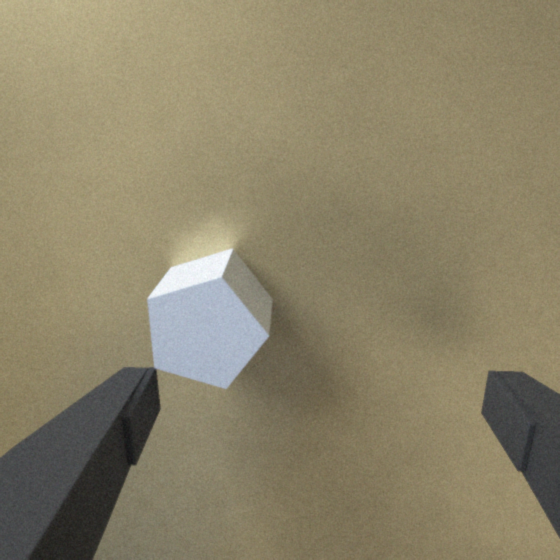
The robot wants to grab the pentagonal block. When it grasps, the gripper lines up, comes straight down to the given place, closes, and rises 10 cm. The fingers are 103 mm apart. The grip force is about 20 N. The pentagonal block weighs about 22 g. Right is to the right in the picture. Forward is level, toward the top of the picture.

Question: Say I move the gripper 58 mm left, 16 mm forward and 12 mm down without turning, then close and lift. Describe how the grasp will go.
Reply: It's held firmly, and lifts cleanly.
